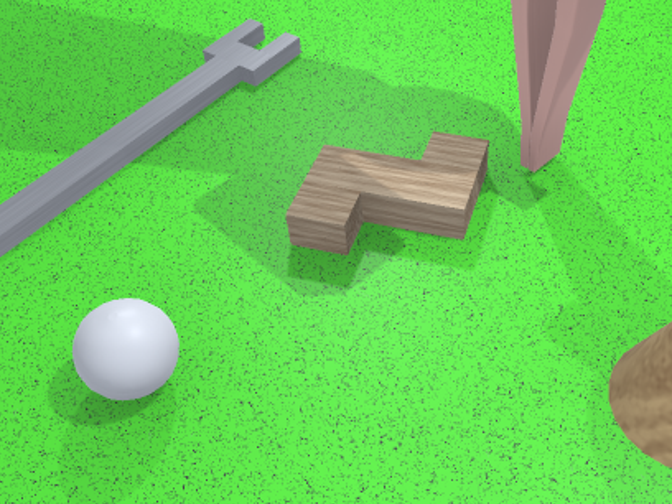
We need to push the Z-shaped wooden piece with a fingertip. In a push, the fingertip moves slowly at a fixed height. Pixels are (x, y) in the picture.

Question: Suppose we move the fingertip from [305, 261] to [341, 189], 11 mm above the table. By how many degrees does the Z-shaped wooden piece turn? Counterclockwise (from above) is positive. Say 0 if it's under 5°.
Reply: -28
